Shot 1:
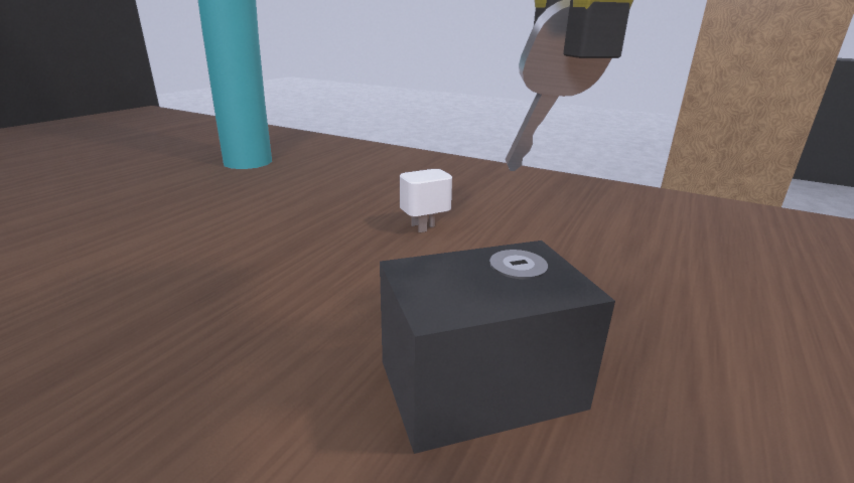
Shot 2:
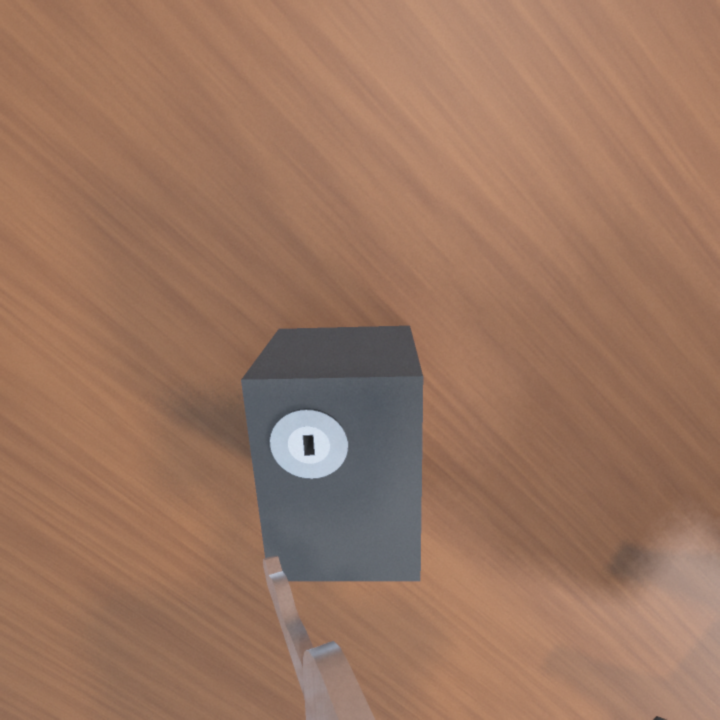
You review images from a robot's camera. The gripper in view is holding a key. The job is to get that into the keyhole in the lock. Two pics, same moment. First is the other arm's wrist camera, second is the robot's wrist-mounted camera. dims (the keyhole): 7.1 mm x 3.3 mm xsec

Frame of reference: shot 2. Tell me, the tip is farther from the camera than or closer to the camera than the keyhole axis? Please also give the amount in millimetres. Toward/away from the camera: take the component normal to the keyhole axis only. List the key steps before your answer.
Shot 2: tip at (269, 560), keyhole at (308, 445)
Shot 1: tip at (511, 168), keyhole at (518, 262)
Let g be the gap along the axis, d the offset away from shot 2's camera, and s the offset to the right in shot 2
s ≈ -1.6 mm
In shot 2 it looks 26.1 mm out along the axis: 0.53 g + 0.85 d + 0.01 s = 26.1
In shot 1 it looks 34.3 mm out along the axis: 0.89 g - 0.1 d - 0.45 s = 34.3
Solving: g = 38.5 mm, d = 6.7 mm
Answer: 6.7 mm farther
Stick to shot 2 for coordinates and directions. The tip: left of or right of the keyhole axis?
left
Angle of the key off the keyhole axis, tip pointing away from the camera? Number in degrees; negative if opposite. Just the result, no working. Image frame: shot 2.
15
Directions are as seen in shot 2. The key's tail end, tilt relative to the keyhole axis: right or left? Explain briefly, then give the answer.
Tip at (269, 560)
30 mm back along its center line: (310, 675)
If it were straight, that would be at (226, 708)
The difference has a component of 72.8 px right
At about 6.34 px/mm, that's 72.8 / 6.34 = 11.5 mm
Its tail end leans asin(11.5 / 30) = 23° that way, so its tip points left
Answer: right
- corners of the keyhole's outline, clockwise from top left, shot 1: (508, 261), (524, 259), (528, 263), (512, 265)
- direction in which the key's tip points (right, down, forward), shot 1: [-0.24, 0.63, 0.73]
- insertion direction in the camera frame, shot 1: [-0.02, 0.90, 0.44]
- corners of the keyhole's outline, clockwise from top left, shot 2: (302, 434), (313, 434), (315, 455), (304, 455)
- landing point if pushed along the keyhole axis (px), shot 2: (298, 462)
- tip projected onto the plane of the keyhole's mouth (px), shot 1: (501, 260)
